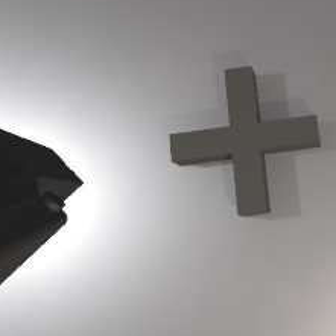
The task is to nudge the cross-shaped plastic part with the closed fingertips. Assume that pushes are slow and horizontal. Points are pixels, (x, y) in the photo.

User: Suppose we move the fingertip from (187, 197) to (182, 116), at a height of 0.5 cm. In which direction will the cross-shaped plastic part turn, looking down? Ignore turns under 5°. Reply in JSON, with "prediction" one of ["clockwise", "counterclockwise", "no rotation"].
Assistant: {"prediction": "clockwise"}
